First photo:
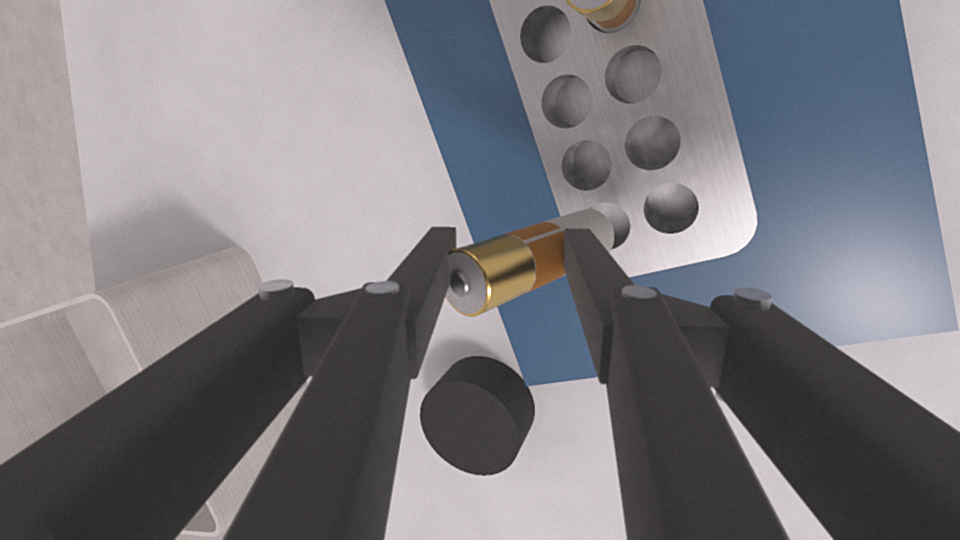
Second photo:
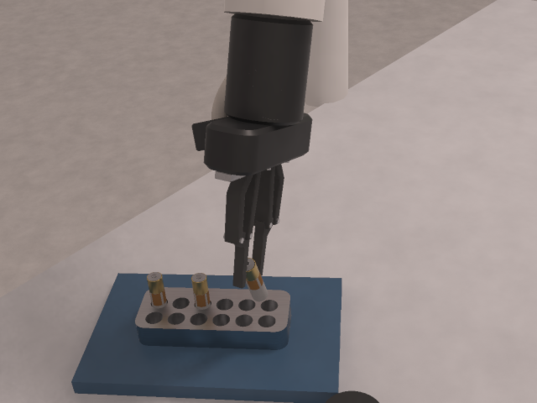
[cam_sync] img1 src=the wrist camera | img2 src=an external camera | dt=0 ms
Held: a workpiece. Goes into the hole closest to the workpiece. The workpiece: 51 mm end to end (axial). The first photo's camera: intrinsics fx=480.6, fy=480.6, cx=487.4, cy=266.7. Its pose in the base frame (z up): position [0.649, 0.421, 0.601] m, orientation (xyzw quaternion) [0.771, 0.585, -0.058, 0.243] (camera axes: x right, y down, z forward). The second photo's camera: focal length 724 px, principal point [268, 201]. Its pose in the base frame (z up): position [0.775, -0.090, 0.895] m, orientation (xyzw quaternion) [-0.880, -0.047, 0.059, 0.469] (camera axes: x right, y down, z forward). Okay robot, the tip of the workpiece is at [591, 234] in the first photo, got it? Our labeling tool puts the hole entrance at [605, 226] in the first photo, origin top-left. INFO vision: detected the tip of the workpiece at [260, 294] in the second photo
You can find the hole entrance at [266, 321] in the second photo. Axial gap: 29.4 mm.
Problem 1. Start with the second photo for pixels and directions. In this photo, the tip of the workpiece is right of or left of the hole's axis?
left
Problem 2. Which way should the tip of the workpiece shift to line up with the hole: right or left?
right
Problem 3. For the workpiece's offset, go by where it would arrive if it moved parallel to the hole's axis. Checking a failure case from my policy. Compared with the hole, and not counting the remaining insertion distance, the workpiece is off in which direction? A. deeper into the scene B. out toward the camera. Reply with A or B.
A
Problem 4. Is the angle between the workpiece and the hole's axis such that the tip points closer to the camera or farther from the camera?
farther
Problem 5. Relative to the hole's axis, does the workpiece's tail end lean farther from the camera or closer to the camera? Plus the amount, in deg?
closer, 17°
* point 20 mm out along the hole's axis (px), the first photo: [594, 242]
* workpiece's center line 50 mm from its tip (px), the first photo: [462, 283]
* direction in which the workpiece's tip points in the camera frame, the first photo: [0.67, -0.25, 0.70]
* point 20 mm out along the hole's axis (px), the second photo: [265, 304]
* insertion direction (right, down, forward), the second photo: [0.06, 0.83, 0.55]
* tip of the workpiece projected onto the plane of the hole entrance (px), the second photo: [262, 319]
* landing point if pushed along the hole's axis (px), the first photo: [607, 212]
